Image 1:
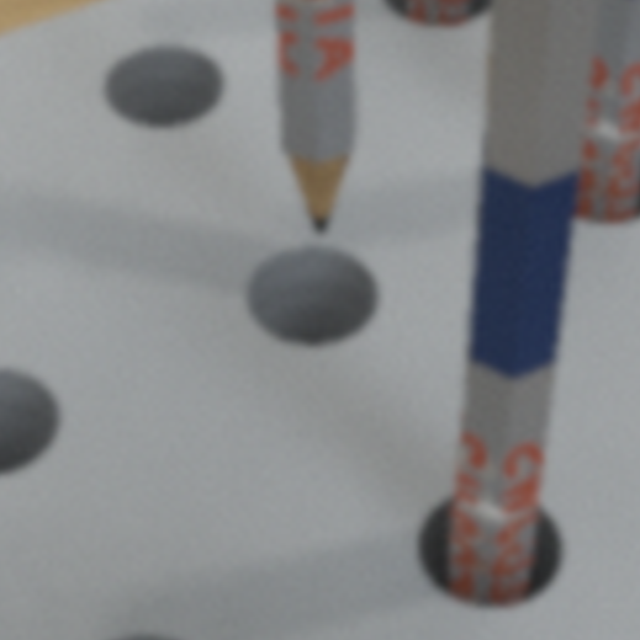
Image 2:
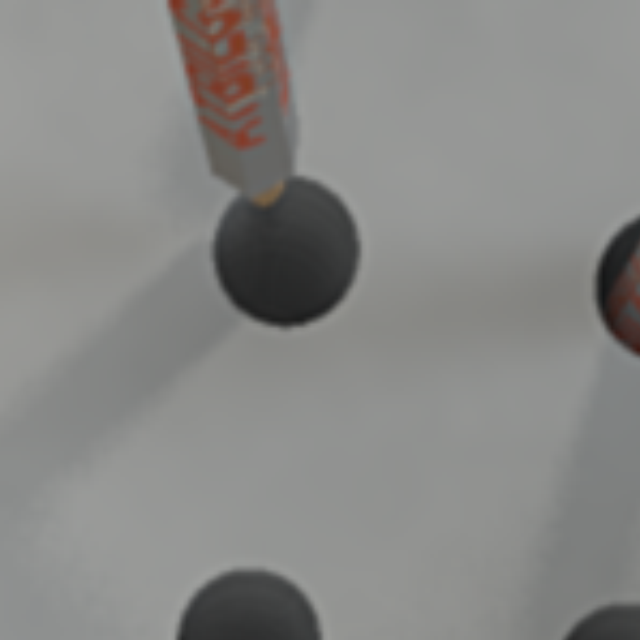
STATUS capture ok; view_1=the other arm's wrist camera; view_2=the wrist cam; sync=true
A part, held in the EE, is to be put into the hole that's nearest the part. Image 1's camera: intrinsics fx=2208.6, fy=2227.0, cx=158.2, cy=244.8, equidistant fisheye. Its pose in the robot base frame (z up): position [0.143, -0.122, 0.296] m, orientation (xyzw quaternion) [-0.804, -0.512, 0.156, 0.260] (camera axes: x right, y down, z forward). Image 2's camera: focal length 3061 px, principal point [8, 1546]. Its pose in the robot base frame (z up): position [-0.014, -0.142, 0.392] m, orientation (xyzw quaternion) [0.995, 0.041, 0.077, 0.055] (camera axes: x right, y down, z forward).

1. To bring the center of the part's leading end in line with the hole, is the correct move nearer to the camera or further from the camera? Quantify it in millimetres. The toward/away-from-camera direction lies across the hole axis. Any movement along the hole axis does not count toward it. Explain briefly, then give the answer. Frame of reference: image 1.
Image 1: leading end at [320, 233], hole at [312, 294]
Image 2: leading end at [267, 204], hole at [286, 251]
Let g be the gap along the axis, d the offset away from image 1's camera, and s the offset to the right in image 1
s ≈ 0.8 mm
In image 1 it looks 5.8 mm out along the axis: 0.67 g + 0.74 d = 5.8
In image 2 it looks -2.6 mm across the axis (right is positive): -0.95 d + 0.32 s = -2.6
Solving: g = 5.3 mm, d = 3.0 mm
Answer: 3.0 mm nearer
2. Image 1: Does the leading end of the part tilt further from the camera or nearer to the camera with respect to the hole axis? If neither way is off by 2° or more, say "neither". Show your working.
If it were straight, the part would be seen about 44° from end-on
It's seen about 55° from end-on
Its back end leans 55 - 44 = 11° further from the camera, so its leading end points nearer to the camera
Answer: Nearer
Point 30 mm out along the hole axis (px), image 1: [312, 57]
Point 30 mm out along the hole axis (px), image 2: [318, 127]
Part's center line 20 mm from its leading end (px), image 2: [243, 97]
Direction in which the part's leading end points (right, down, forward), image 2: [0.18, -0.01, 0.98]
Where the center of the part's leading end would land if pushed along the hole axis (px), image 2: [263, 224]
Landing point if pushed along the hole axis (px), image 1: [320, 271]
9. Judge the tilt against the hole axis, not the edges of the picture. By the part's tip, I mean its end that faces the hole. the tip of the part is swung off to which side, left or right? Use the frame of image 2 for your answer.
right
